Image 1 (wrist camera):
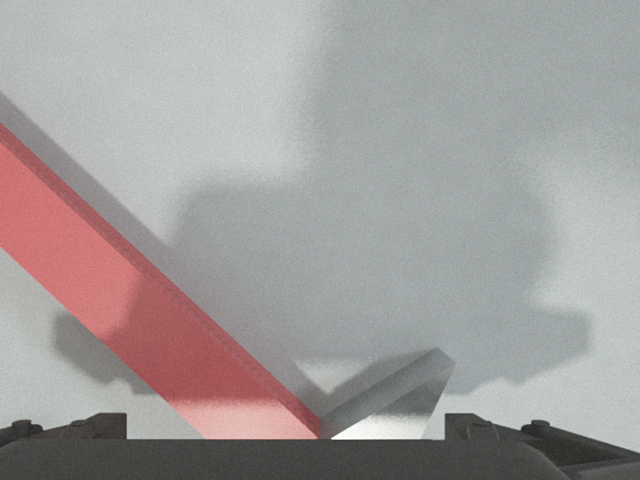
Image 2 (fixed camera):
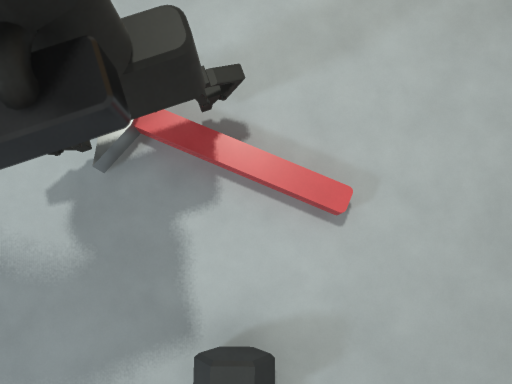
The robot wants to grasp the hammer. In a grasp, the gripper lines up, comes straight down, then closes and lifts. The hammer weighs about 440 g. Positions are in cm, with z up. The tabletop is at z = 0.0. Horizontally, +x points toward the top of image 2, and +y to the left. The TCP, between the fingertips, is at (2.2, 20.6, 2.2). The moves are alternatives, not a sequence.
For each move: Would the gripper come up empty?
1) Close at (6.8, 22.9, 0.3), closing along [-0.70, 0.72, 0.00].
Yes
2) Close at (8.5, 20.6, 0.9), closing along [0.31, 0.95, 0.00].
Yes
